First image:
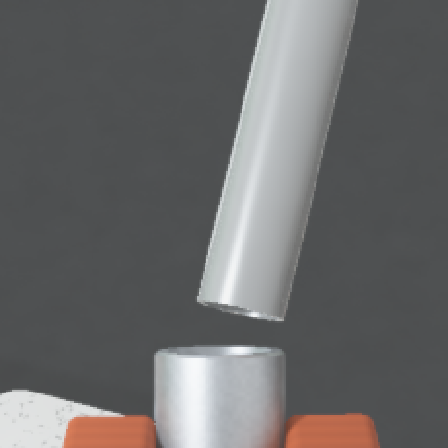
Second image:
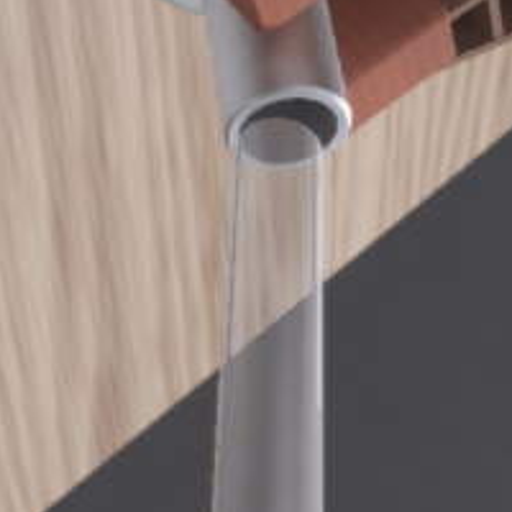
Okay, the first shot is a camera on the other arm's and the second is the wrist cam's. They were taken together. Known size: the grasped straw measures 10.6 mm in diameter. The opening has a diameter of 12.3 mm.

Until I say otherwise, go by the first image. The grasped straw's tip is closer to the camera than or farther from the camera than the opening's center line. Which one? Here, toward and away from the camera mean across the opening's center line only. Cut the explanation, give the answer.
Farther
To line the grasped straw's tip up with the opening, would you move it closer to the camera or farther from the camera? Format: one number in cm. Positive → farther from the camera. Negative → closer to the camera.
-0.2
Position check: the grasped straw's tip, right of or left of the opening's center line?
Right
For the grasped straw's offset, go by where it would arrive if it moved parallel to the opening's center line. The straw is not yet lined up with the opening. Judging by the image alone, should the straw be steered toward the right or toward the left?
Toward the left
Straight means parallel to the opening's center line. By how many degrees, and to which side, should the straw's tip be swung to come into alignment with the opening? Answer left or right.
13 degrees, right
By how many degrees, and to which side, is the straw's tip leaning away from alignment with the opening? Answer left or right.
13 degrees, left
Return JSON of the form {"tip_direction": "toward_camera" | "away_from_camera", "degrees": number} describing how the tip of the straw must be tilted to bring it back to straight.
{"tip_direction": "away_from_camera", "degrees": 7}
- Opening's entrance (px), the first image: [219, 350]
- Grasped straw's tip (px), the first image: [240, 310]
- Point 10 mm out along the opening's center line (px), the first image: [219, 265]
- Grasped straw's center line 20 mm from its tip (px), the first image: [278, 148]
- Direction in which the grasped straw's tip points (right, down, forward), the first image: [-0.23, 0.97, -0.02]
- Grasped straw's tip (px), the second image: [277, 153]
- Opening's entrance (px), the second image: [288, 131]
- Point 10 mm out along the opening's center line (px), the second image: [301, 199]
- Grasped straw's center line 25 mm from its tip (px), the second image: [272, 308]
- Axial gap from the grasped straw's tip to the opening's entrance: 0.5 cm
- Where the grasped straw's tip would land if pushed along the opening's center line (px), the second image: [271, 123]
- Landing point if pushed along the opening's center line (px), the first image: [240, 348]
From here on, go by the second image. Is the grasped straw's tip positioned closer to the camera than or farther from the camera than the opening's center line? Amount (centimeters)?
0.2 cm closer
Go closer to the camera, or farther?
Farther.
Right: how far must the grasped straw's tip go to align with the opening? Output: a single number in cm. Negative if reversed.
0.2
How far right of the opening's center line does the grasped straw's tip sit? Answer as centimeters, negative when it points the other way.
-0.2
